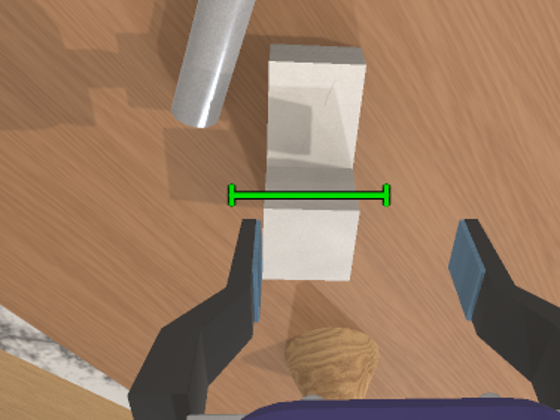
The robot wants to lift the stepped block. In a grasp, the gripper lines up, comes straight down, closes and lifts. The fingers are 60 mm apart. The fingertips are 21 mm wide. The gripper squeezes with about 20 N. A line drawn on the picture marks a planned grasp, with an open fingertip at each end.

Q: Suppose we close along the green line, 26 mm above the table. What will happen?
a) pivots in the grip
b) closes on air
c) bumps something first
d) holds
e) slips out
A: d
